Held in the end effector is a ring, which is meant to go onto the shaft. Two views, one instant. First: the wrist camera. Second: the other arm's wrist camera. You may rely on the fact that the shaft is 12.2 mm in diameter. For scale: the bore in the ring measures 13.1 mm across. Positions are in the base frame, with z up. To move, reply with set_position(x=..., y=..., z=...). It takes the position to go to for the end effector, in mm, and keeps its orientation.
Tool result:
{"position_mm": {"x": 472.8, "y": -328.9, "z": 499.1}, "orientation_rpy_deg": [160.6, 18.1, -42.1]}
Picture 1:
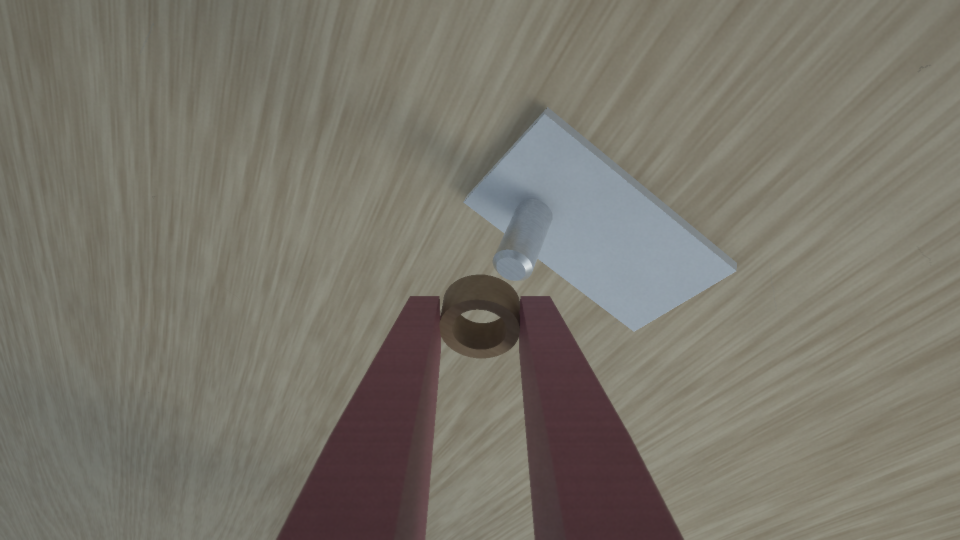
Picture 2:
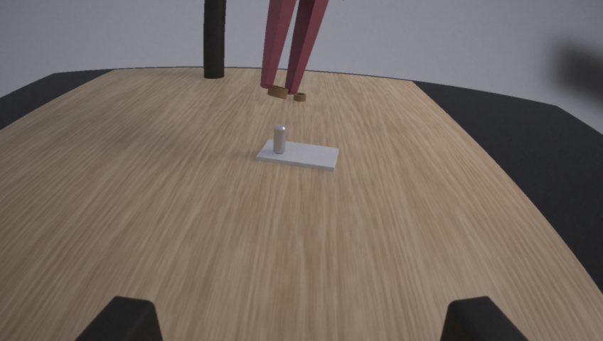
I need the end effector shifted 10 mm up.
set_position(x=472.8, y=-328.9, z=509.1)
